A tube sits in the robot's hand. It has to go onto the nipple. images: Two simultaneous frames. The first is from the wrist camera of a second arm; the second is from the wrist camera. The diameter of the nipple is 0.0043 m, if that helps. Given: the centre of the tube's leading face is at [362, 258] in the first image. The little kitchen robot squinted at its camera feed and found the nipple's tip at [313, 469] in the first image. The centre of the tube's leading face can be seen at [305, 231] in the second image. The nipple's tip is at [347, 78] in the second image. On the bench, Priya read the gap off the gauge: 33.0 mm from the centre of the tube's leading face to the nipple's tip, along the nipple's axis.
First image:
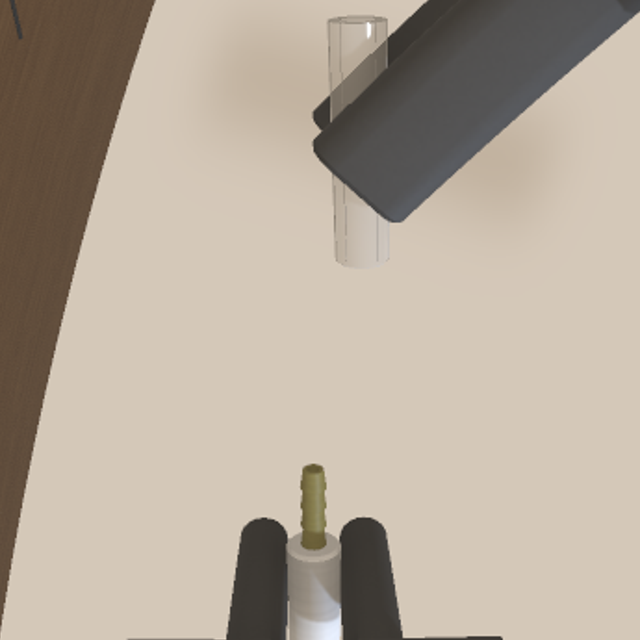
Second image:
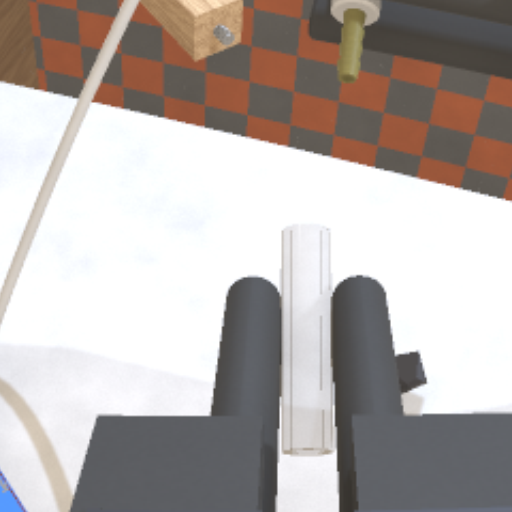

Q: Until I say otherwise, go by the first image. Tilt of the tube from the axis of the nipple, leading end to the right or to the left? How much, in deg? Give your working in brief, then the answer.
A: Leading end at [362, 258]
30 mm back along its center line: [358, 55]
If it were straight, that would be at [366, 52]
The difference has a component of 9.3 px to the left
At about 7.54 px/mm, that's 9.3 / 7.54 = 1.2 mm
Its back end leans asin(1.2 / 30) = 2° that way, so its leading end points to the right
Final answer: right, 2 degrees
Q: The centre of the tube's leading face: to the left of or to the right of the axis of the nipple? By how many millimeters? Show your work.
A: Leading end at [362, 258], nipple at [313, 469]
Gap along the axis ≈ 33.0 mm
Pushed straight on, it lands at [357, 458]
Its miss has a component of 44.2 px to the right
Scale that way ≈ 6.31 px/mm
Offset = 44.2 / 6.31 = 7.0 mm
Final answer: right, 7.0 mm
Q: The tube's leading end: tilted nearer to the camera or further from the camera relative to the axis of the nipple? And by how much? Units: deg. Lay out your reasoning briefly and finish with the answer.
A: If it were straight, the tube would be seen about 74° from end-on
It's seen about 67° from end-on
Its back end leans 74 - 67 = 7° nearer to the camera, so its leading end points further from the camera
Final answer: further, 7 degrees
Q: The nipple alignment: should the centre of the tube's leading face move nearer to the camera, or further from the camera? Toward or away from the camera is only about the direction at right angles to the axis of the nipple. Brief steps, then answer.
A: The first image: leading end at [362, 258], nipple at [313, 469]
The second image: leading end at [305, 231], nipple at [347, 78]
Let g be the gap along the axis, d the offset away from the first image's camera, and s the offset to the right in the first image
s ≈ 7.0 mm
In the first image it looks 30.4 mm out along the axis: 0.87 g + 0.49 d - 0.01 s = 30.4
In the second image it looks -3.6 mm across the axis (right is positive): -1.0 d = -3.6
Solving: g = 33.0 mm, d = 3.6 mm
Final answer: nearer
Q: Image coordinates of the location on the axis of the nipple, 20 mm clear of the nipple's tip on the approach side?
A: [312, 350]
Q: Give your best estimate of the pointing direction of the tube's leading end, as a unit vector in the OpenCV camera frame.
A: [0.02, 0.77, 0.64]
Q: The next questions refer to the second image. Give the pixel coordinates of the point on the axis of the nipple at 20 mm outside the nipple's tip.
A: [334, 179]
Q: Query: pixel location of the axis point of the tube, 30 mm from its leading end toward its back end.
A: [307, 419]
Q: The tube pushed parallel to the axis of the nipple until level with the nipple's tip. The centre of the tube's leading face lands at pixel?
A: [329, 55]
